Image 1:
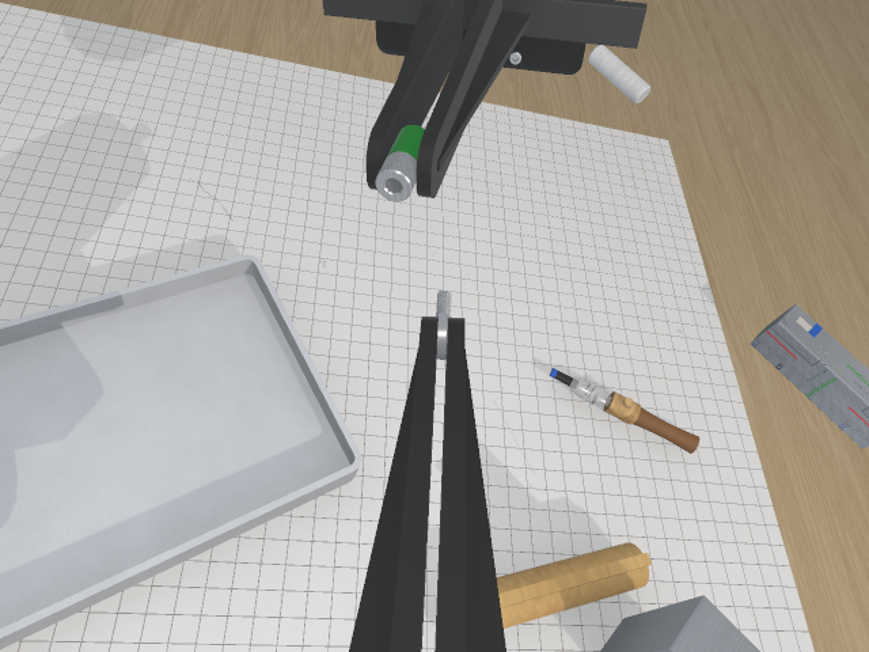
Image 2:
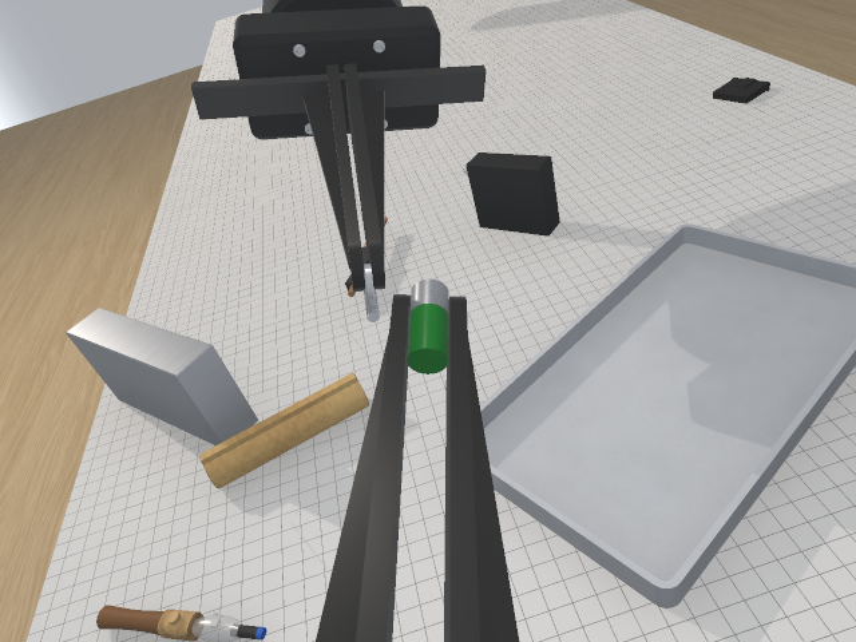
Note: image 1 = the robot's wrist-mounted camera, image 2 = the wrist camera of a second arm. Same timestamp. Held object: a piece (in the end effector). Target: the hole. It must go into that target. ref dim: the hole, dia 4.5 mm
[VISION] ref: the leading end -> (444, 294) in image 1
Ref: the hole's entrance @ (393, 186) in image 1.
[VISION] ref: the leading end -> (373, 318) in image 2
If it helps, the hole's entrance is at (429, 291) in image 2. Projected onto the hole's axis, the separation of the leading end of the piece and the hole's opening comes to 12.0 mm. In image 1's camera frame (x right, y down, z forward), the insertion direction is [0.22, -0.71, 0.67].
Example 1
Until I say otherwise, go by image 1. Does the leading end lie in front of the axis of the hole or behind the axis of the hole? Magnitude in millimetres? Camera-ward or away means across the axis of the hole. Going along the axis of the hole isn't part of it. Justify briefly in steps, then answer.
Image 1: leading end at (444, 294), hole at (393, 186)
Image 2: leading end at (373, 318), hole at (429, 291)
Let g be the gap along the axis, d the offset away from image 1's camera, and s the offset to the right in image 1
s ≈ 23.2 mm
In image 1 it looks 19.8 mm out along the axis: 0.61 g + 0.79 d - 0.09 s = 19.8
In image 2 it looks -8.8 mm out along the axis: 0.7 g - 0.68 d - 0.2 s = -8.8
Solving: g = 12.0 mm, d = 18.5 mm
Final answer: 18.5 mm behind
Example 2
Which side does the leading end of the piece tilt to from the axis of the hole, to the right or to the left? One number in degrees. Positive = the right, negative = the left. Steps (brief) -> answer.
Leading end at (444, 294)
20 mm back along its center line: (441, 348)
If it were straight, that would be at (427, 347)
The difference has a component of 13.3 px to the right
At about 3.93 px/mm, that's 13.3 / 3.93 = 3.4 mm
Its rear end leans asin(3.4 / 20) = 10° that way, so its leading end points to the left
Final answer: -10
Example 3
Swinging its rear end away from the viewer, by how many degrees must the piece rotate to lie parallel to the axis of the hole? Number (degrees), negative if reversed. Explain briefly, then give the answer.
Leading end at (444, 294)
20 mm back along its center line: (441, 348)
If it were straight, that would be at (427, 347)
The difference has a component of 3.2 px toward the viewer
At about 2.58 px/mm, that's 3.2 / 2.58 = 1.2 mm
Its rear end leans asin(1.2 / 20) = 3° that way, so its leading end points away from the viewer
Final answer: +3
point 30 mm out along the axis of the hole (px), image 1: (359, 258)
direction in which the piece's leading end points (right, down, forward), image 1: [0.04, -0.72, 0.70]
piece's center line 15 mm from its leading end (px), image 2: (368, 284)
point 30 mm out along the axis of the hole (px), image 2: (432, 220)
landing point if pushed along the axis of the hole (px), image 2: (370, 348)
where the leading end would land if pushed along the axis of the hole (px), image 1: (453, 266)
